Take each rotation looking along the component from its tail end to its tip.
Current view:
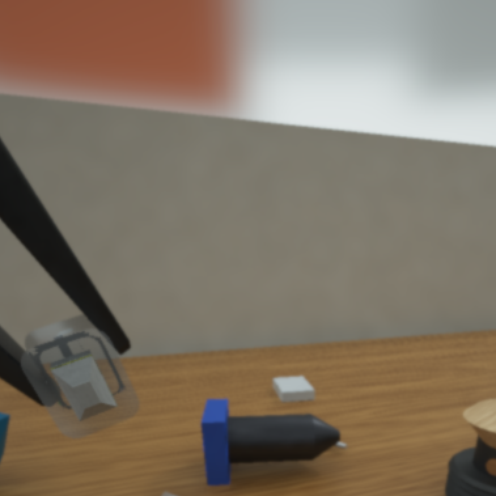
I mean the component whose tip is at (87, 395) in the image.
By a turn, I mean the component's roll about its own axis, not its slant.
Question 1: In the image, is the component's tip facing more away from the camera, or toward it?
Toward

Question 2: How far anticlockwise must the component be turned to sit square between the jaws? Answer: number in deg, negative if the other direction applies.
-16
